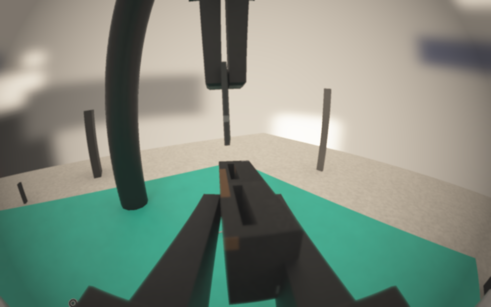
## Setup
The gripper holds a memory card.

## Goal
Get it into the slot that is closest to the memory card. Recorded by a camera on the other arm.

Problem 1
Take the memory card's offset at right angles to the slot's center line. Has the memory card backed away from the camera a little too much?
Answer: Yes
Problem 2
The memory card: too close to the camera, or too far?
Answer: Too far
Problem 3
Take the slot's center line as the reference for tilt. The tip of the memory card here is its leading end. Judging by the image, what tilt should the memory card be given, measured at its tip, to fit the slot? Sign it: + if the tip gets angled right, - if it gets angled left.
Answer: -2°
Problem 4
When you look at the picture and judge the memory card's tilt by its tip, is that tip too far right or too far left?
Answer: The tip is too far right.
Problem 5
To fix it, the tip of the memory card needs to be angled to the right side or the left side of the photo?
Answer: It needs to be angled to the left side.
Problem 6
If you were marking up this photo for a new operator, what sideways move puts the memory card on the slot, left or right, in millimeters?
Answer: Right, 1.7 mm
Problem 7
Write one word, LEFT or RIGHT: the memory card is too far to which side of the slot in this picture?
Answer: LEFT
